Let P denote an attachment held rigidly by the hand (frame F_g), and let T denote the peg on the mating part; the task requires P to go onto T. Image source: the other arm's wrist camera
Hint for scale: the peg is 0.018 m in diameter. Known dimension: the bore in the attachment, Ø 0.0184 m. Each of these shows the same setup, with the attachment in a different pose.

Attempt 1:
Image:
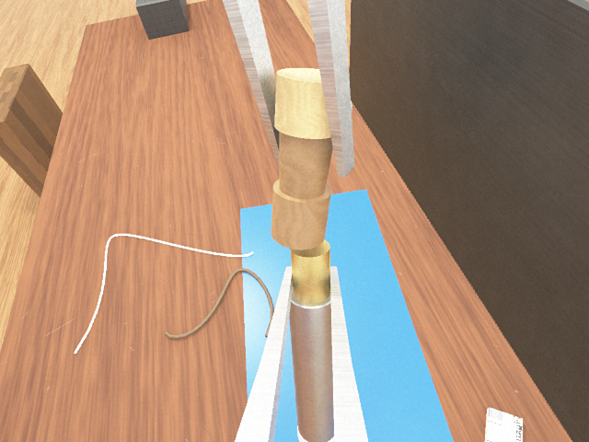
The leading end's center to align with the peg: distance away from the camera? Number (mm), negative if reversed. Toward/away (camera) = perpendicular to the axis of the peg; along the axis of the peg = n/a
-1.2
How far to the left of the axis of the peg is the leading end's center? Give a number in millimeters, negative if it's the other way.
5.1
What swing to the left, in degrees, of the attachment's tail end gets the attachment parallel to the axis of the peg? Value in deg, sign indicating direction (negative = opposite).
7.2
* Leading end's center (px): (298, 234)
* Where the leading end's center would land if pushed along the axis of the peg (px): (298, 245)
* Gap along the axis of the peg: 6.1 mm

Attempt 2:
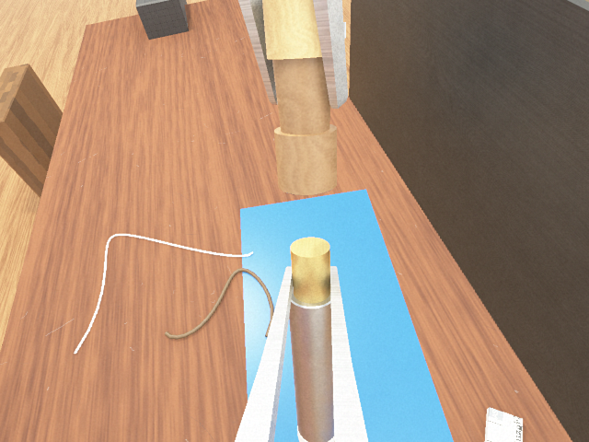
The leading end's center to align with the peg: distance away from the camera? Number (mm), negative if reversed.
0.0
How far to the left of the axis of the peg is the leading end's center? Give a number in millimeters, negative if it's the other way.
0.0
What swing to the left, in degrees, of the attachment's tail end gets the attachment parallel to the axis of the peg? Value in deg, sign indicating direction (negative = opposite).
0.0
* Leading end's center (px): (307, 184)
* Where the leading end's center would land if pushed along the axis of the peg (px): (310, 246)
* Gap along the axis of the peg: 29.8 mm

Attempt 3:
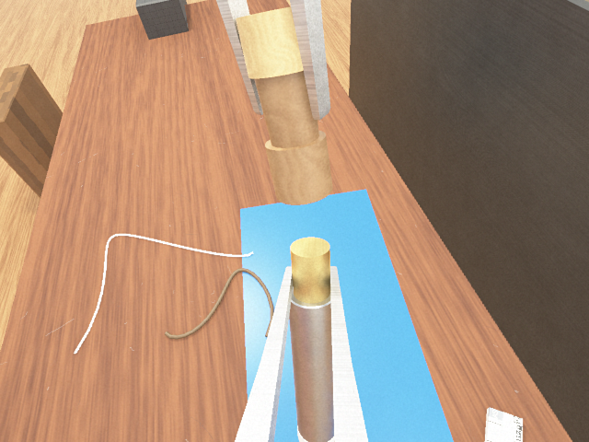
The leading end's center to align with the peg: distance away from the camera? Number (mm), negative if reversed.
-1.1
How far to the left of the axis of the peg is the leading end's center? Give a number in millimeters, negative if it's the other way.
1.4
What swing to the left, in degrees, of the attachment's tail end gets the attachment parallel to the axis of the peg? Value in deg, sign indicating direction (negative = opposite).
-6.7
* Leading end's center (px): (304, 192)
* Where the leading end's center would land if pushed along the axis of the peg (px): (306, 245)
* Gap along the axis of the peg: 26.1 mm

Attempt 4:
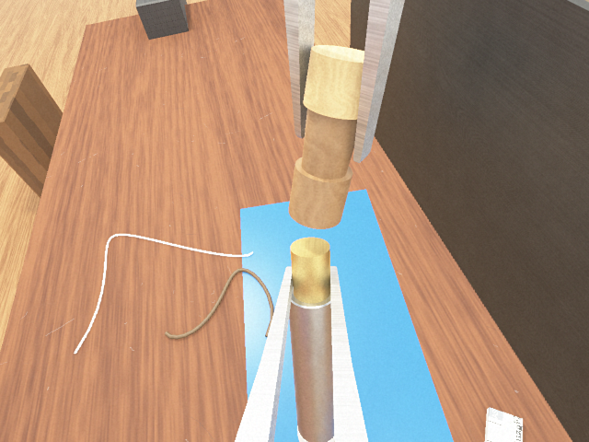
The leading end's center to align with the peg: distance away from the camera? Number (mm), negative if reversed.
-6.7
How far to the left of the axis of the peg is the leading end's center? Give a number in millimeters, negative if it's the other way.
-2.7
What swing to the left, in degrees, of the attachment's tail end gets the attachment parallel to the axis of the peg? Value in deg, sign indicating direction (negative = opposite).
11.1
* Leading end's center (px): (314, 213)
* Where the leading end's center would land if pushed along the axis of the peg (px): (315, 239)
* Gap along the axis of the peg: 13.3 mm

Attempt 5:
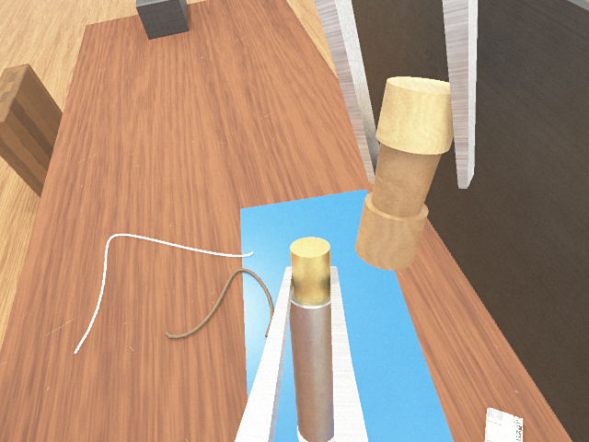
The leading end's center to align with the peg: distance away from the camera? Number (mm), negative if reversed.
7.0
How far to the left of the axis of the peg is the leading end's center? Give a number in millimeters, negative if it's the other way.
-31.9
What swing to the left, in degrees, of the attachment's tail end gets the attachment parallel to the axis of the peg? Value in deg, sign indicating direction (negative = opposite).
8.1
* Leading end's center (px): (384, 252)
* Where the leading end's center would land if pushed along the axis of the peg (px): (383, 256)
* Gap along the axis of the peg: 2.1 mm

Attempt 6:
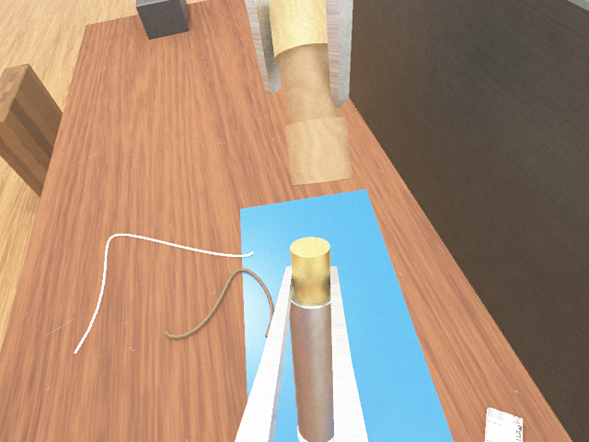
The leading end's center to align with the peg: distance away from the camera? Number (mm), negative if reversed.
4.3
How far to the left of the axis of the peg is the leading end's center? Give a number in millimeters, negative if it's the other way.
-5.9
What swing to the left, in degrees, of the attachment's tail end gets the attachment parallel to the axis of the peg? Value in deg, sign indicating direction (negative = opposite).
-4.9
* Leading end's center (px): (321, 181)
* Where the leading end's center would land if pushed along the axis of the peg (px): (323, 251)
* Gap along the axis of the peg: 32.4 mm

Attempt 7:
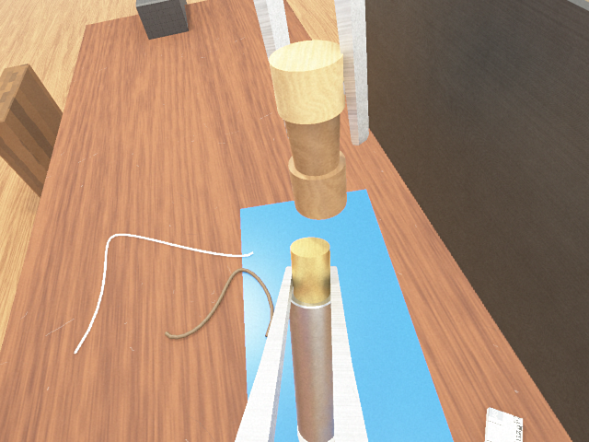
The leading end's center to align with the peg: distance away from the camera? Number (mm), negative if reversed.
-14.1
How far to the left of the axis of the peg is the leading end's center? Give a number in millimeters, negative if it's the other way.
-5.5
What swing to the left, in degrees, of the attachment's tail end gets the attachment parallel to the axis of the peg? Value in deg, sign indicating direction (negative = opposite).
-3.5
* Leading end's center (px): (320, 201)
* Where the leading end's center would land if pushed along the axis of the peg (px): (321, 231)
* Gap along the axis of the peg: 15.8 mm

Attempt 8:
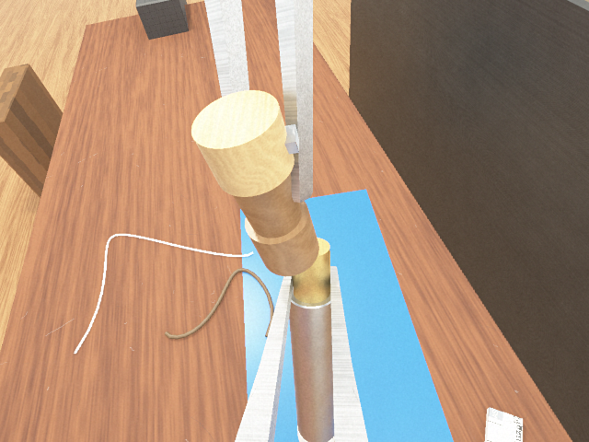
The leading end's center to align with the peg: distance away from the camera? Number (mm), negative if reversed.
12.1
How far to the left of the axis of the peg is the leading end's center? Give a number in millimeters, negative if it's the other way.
8.5
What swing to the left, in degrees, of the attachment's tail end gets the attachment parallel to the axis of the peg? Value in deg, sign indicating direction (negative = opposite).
-10.2
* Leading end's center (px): (290, 251)
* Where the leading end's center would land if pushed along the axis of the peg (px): (291, 262)
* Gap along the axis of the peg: 5.5 mm
